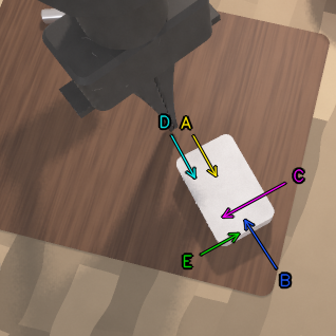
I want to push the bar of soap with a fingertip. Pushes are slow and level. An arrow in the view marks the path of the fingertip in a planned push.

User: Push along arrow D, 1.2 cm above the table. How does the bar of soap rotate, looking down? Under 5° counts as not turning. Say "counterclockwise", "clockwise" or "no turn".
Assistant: counterclockwise
